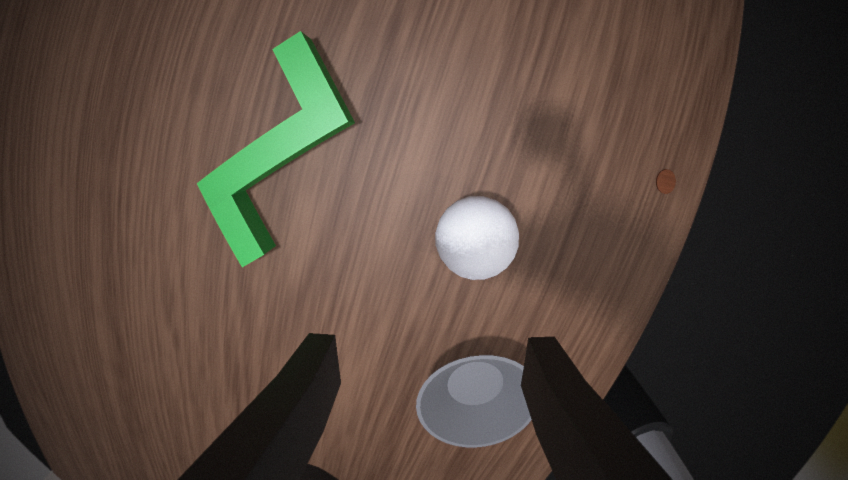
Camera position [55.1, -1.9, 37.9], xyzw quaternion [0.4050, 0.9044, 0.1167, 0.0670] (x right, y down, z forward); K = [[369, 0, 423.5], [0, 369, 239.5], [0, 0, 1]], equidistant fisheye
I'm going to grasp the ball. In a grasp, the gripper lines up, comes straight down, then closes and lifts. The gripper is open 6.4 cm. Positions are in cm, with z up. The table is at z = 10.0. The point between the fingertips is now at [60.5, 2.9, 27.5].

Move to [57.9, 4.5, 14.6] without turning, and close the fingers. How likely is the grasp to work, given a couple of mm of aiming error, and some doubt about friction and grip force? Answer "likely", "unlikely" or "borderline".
borderline

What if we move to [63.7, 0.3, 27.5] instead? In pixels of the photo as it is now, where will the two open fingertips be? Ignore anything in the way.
[240, 364] and [406, 379]

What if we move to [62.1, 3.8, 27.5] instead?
[333, 399] and [507, 403]

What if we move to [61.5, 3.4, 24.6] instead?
[350, 345] and [501, 348]

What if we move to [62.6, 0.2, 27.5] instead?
[250, 348] and [425, 361]

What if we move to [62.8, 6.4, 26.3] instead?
[380, 423] and [529, 422]

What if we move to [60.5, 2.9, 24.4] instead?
[355, 320] and [508, 322]

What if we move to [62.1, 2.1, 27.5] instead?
[297, 373] and [476, 381]
